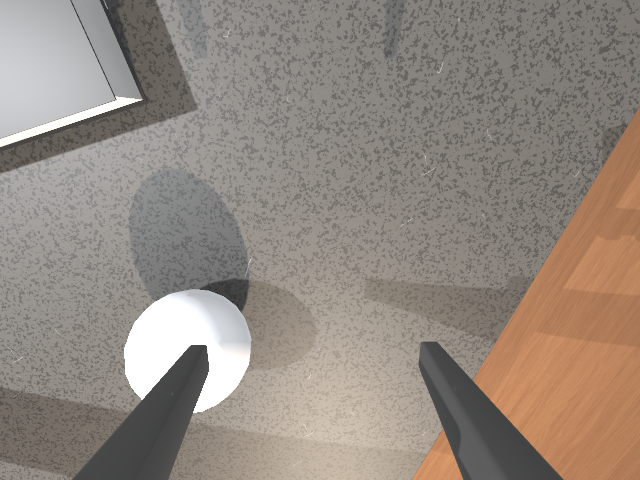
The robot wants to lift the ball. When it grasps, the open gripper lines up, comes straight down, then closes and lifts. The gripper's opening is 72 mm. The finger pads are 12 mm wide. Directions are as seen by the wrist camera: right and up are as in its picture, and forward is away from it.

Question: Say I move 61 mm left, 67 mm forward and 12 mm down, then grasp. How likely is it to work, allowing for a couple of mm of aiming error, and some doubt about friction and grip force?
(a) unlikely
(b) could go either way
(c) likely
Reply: c

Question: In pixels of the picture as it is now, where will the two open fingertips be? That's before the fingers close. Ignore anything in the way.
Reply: (134, 336) and (269, 334)

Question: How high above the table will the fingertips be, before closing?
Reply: 18 mm
